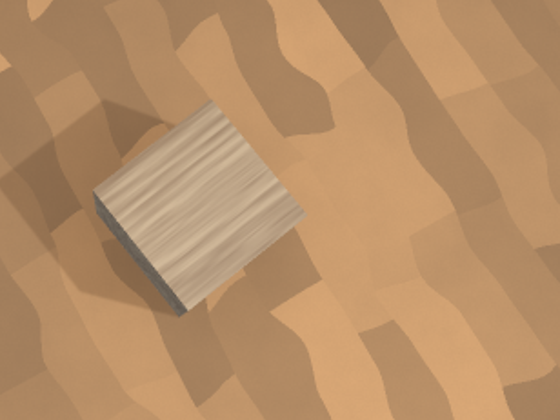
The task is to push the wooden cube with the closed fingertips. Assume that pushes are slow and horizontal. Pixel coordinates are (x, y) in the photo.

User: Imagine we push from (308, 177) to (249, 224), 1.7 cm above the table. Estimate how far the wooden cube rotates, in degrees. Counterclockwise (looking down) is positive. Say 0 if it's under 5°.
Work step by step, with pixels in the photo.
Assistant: In the photo, it goes mostly left.
The center of mass is at (194, 214).
The push's line passes below the center of mass.
Pushing left, below the center of mass, turns it clockwise.
Answer: -28
